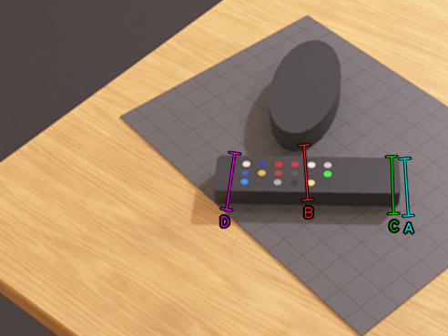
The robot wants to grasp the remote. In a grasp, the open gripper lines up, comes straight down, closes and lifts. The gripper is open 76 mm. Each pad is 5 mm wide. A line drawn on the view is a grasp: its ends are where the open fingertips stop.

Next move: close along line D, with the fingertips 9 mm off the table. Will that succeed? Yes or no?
Yes
